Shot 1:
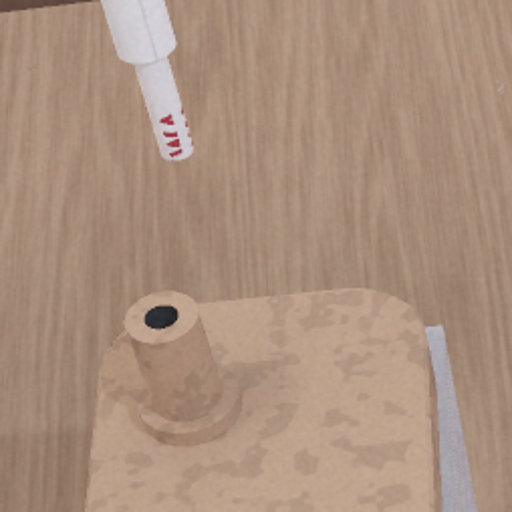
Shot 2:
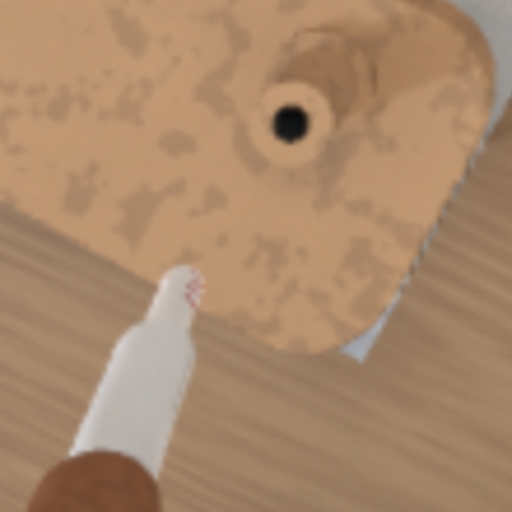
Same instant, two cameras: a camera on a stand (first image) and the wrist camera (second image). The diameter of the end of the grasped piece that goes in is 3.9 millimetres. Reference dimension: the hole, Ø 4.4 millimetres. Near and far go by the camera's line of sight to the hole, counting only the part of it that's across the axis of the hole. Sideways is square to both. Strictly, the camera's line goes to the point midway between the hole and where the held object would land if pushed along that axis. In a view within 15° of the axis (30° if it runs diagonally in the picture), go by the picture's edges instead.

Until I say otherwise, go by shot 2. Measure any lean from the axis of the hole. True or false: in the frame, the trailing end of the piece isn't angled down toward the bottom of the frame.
False
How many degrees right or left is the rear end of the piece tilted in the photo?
7.2° right.
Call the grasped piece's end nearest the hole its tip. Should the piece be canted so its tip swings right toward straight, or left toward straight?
Right
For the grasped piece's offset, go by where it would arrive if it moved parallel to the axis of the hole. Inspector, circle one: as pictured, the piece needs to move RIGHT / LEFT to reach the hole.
Right
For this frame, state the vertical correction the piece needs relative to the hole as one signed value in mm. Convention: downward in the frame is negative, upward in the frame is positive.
+7.1 mm
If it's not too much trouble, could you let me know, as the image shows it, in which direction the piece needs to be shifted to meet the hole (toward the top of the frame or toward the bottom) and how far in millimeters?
Toward the top of the frame, 7.1 mm
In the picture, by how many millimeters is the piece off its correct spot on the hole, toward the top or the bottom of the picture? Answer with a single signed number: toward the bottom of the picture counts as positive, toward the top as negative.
+7.1 mm
